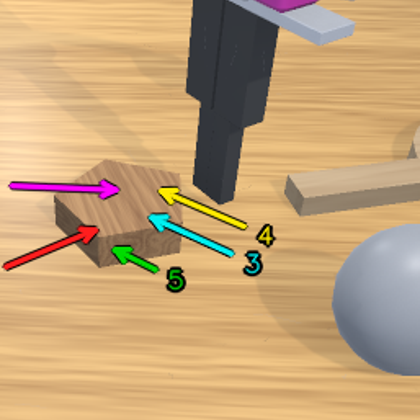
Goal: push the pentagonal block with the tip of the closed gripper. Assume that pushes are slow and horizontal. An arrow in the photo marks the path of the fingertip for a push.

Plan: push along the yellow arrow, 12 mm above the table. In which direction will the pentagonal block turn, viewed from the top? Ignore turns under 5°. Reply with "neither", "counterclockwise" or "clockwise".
counterclockwise
